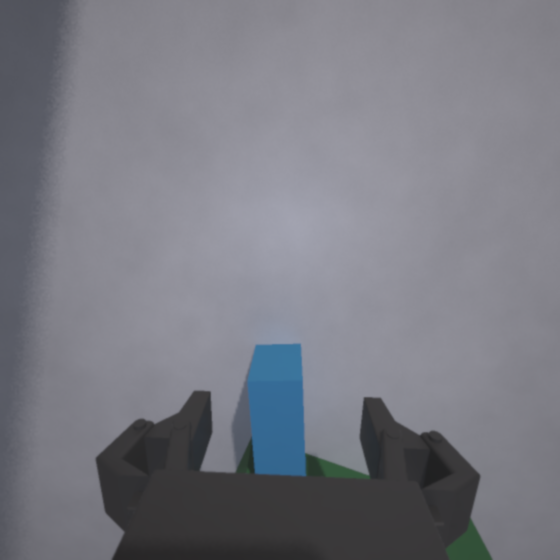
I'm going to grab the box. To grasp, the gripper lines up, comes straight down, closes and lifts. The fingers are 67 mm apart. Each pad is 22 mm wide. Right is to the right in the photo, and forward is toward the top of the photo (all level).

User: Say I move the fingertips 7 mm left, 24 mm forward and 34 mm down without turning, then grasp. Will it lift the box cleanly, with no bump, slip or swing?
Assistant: No

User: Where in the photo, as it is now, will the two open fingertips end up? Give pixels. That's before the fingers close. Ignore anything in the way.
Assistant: (211, 330) and (337, 334)

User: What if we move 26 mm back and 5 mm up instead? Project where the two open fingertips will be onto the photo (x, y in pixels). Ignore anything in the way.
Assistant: (211, 467) and (358, 474)

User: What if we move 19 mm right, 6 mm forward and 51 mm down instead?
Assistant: (263, 347) and (377, 350)

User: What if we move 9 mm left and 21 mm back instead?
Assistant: (195, 448) and (338, 454)

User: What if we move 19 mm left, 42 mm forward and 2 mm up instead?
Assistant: (158, 328) and (322, 334)

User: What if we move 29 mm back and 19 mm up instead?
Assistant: (205, 500) and (365, 508)

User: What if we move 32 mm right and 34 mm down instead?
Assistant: (284, 371) and (408, 375)

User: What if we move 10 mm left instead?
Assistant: (189, 411) and (338, 417)
